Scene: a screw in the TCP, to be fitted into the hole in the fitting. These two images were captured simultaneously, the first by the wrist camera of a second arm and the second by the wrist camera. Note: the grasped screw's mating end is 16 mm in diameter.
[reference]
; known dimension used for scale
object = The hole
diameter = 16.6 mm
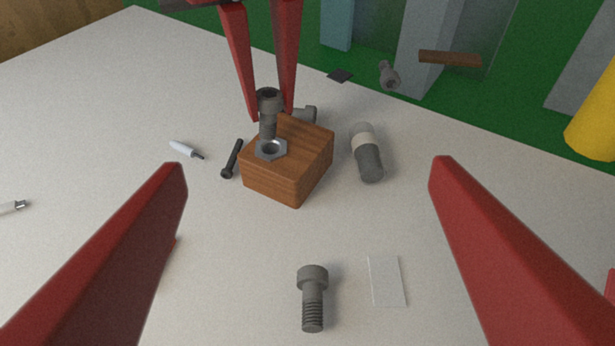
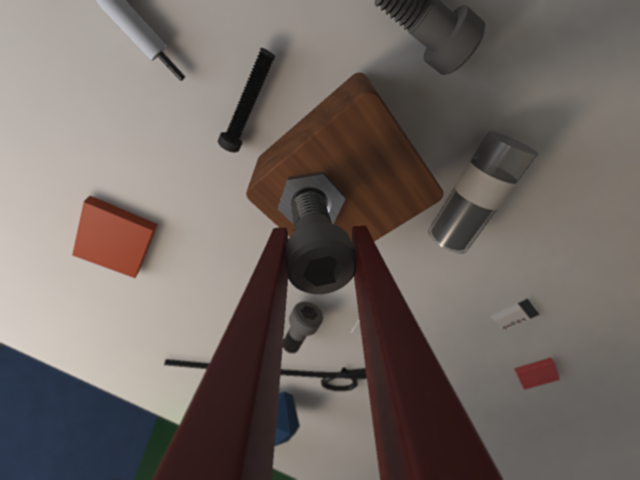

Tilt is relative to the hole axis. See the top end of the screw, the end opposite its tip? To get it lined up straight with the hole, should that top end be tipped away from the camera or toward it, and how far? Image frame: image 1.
Toward the camera, 2.5 degrees.
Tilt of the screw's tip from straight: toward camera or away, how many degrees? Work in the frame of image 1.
Toward, 2.5°
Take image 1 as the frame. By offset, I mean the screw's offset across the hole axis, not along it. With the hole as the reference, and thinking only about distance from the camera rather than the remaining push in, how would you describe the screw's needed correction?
Closer to the camera
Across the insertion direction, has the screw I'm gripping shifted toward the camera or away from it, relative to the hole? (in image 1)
It has shifted away from the camera.
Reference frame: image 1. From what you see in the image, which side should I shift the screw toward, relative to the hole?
The right
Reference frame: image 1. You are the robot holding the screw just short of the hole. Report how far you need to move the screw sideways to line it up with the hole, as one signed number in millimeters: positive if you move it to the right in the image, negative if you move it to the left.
+2 mm
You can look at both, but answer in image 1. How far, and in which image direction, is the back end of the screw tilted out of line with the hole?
6.8° to the right
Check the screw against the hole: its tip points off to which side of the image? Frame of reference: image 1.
Left
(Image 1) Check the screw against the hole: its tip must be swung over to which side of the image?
Right
